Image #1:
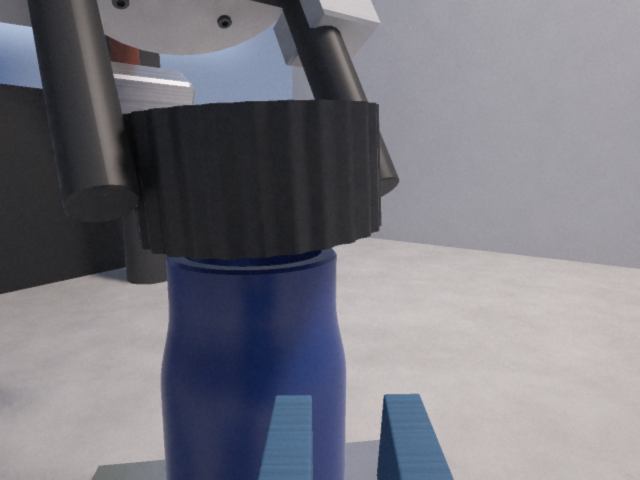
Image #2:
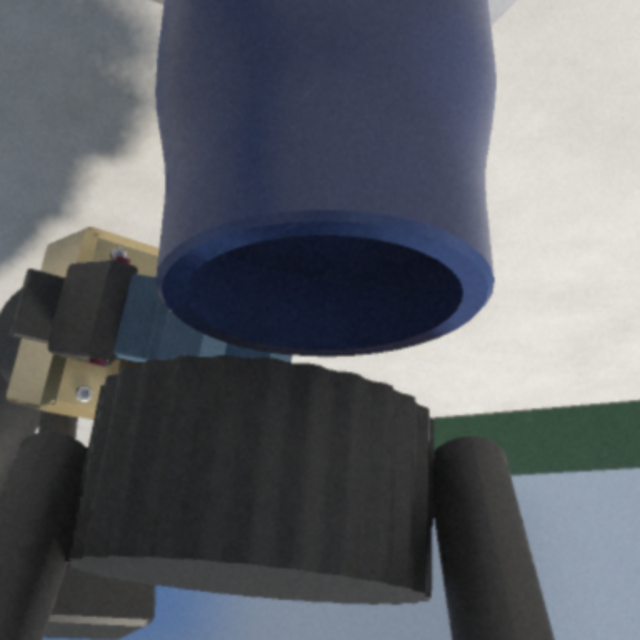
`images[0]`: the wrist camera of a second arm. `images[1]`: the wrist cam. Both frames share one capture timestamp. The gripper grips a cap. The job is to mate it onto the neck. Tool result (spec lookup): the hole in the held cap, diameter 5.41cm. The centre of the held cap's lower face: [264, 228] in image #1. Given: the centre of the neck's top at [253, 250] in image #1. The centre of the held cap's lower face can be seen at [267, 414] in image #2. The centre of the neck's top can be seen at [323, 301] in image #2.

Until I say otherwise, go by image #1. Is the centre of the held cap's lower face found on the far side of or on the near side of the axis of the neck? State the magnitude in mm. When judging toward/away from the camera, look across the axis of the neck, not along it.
27 mm to the near side
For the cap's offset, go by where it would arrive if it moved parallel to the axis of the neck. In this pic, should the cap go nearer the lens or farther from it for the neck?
Farther
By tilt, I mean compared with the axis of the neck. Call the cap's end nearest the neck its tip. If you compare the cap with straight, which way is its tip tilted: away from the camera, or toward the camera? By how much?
Away from the camera, 2 degrees
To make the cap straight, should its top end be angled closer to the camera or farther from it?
It should be angled farther from the camera.
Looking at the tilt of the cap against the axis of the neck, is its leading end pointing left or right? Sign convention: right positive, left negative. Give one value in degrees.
4
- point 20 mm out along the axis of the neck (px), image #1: [252, 187]
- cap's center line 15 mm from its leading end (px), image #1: [259, 170]
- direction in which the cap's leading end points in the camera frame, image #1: [0.05, 0.97, 0.22]
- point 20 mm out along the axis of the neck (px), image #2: [323, 424]
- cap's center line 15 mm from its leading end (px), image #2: [257, 498]
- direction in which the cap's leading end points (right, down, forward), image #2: [0.09, -0.90, 0.44]
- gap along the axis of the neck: 11 mm
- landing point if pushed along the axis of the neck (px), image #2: [269, 356]
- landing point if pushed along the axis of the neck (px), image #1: [264, 271]
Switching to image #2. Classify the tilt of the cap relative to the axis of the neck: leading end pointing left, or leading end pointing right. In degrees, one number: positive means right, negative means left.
4
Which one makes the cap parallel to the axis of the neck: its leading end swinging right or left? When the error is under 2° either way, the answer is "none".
left
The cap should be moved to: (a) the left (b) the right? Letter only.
b
